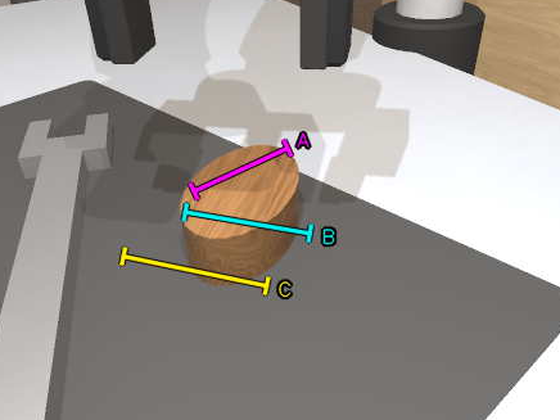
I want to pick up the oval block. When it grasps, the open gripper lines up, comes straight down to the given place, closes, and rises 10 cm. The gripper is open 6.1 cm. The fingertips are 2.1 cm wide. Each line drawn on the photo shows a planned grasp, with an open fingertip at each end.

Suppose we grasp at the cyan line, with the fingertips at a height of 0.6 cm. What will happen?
It's held firmly, and lifts cleanly.
